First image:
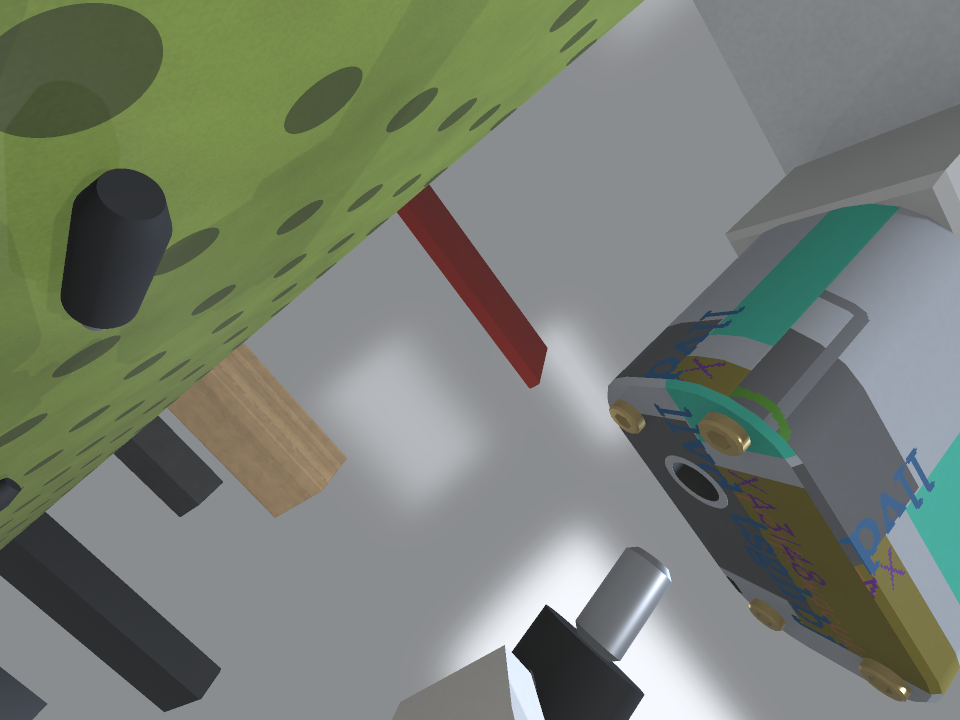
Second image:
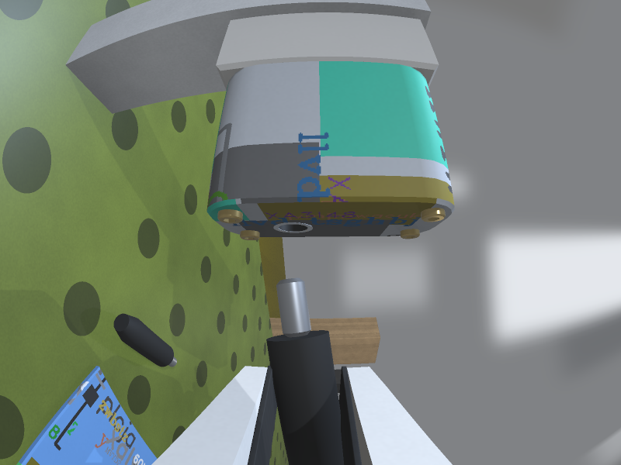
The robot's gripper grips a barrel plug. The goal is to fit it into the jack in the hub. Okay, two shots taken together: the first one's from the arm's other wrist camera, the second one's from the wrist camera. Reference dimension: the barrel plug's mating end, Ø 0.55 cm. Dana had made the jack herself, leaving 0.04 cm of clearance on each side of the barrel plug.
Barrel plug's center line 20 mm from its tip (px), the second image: (304, 379)
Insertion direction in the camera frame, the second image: [0.00, -0.97, 0.23]

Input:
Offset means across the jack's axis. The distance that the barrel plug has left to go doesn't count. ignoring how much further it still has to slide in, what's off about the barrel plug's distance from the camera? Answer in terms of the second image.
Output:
it's too close
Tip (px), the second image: (289, 279)
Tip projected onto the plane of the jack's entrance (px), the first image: (714, 486)
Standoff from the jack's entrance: 11.1 mm
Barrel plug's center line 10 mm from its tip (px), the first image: (598, 638)
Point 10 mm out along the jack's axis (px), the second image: (292, 275)
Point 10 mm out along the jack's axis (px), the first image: (641, 542)

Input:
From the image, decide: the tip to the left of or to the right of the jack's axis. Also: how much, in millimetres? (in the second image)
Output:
Left, 0.6 mm
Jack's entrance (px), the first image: (695, 481)

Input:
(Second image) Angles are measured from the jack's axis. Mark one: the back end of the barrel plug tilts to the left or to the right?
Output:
right

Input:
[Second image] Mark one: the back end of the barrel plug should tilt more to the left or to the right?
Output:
left
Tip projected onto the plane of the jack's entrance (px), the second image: (290, 223)
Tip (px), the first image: (652, 558)
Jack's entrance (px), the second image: (293, 227)

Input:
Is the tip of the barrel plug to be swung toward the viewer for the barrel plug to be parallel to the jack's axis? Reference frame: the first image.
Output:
No

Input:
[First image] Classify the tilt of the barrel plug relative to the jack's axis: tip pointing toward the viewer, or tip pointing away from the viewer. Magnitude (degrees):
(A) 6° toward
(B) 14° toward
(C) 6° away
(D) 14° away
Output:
A
